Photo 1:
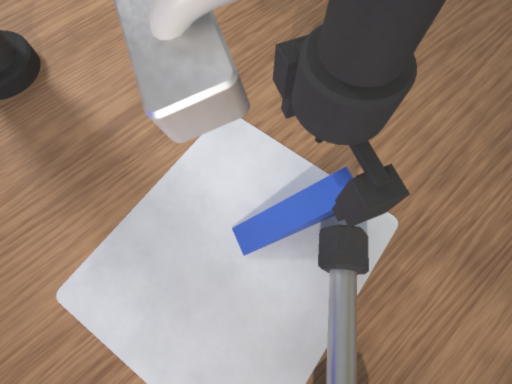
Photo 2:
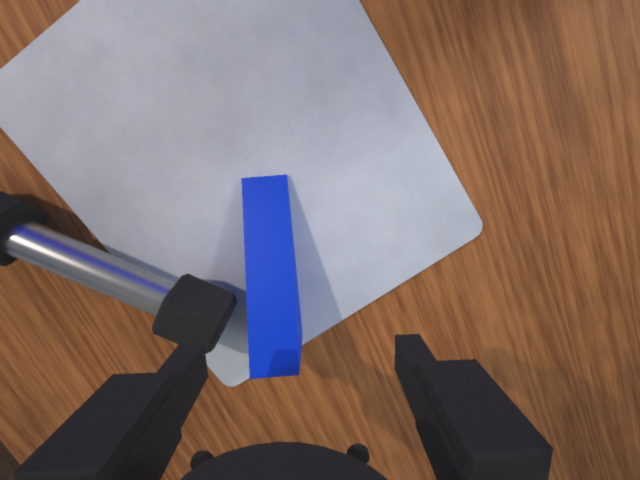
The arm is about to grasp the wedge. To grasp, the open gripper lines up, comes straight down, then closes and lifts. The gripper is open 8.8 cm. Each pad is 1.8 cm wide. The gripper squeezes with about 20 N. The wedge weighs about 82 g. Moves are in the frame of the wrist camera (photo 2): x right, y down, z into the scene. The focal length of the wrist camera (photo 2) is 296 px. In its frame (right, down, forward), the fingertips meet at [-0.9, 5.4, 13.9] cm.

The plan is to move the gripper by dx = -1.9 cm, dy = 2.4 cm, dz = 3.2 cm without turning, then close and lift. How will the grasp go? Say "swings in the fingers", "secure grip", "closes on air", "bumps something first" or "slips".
closes on air

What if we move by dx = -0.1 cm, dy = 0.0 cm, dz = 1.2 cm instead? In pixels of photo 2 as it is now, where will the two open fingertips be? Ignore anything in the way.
[214, 348] and [386, 341]

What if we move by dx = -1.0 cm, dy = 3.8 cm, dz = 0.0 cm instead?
[186, 438] and [373, 430]

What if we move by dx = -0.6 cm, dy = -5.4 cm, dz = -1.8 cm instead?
[175, 242] and [390, 234]

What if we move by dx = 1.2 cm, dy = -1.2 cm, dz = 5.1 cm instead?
[255, 307] and [392, 302]
